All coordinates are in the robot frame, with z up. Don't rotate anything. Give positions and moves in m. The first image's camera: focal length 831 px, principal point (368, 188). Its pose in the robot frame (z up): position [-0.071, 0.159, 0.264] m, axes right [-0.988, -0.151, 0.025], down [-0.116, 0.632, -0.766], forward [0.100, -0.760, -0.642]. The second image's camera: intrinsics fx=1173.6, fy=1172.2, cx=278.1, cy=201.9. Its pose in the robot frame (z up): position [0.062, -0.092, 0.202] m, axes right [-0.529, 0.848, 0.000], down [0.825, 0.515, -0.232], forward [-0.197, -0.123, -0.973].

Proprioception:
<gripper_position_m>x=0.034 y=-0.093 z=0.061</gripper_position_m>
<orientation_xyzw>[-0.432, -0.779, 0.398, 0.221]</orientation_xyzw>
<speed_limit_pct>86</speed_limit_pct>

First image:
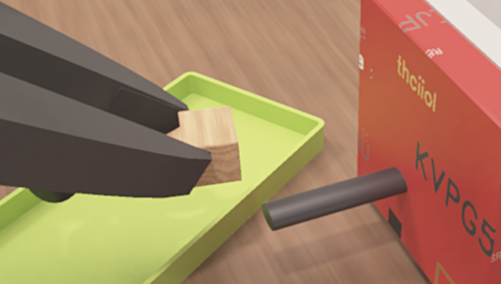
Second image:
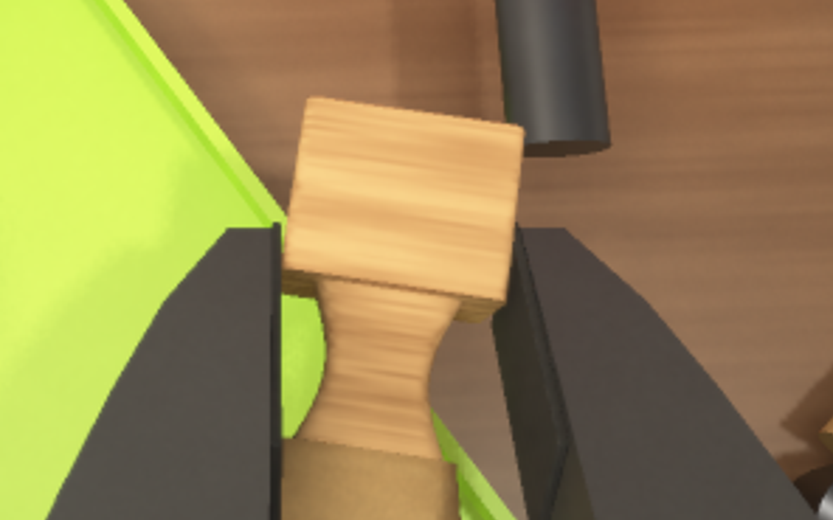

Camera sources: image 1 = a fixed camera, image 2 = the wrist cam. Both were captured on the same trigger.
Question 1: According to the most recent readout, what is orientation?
[-0.432, -0.779, 0.398, 0.221]

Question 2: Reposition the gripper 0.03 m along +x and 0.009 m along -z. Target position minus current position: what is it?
x=0.030 y=0.000 z=-0.009
